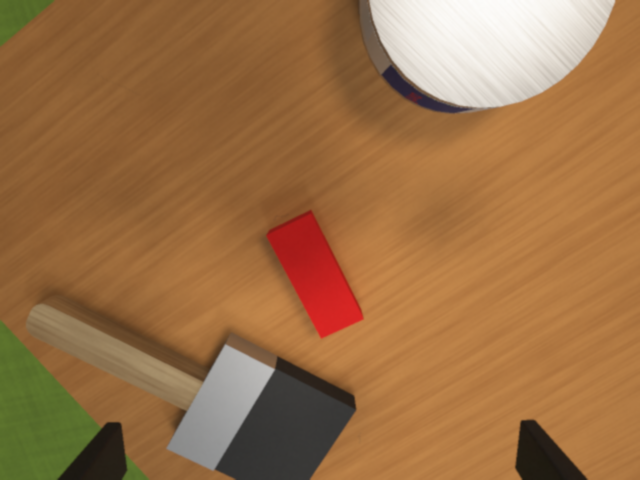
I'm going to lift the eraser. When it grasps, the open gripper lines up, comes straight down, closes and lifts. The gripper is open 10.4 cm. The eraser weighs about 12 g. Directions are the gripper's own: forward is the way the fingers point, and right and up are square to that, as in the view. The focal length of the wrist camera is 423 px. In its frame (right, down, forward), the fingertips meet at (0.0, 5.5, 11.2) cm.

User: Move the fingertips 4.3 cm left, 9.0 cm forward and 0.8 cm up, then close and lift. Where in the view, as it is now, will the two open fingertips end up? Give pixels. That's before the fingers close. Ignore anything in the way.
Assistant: (116, 298) and (339, 297)

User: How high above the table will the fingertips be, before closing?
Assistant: 0.7 cm

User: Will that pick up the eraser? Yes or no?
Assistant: No

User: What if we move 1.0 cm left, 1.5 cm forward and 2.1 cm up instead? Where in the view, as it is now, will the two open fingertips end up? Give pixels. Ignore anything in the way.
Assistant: (103, 348) and (465, 346)

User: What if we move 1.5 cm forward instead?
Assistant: (147, 411) and (494, 409)

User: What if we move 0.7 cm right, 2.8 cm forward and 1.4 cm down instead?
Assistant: (185, 424) and (495, 422)

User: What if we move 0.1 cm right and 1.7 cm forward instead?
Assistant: (151, 407) and (493, 405)
